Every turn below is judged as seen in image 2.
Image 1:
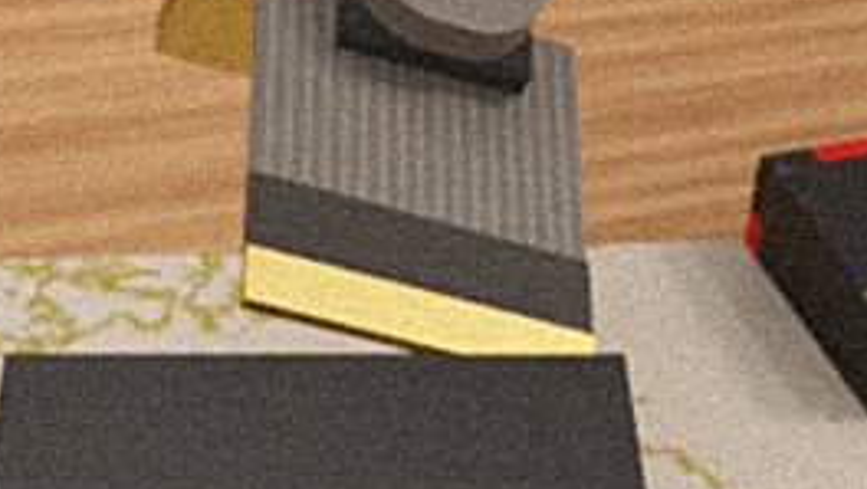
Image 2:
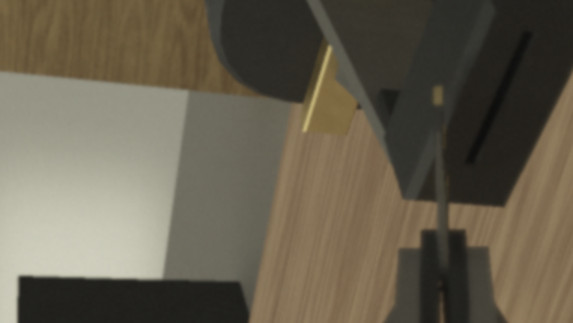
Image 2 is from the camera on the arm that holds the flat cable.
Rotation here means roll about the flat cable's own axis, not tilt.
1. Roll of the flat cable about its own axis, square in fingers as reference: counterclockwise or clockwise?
Counterclockwise
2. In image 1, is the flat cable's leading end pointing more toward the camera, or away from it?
Toward
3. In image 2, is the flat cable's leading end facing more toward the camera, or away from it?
Away
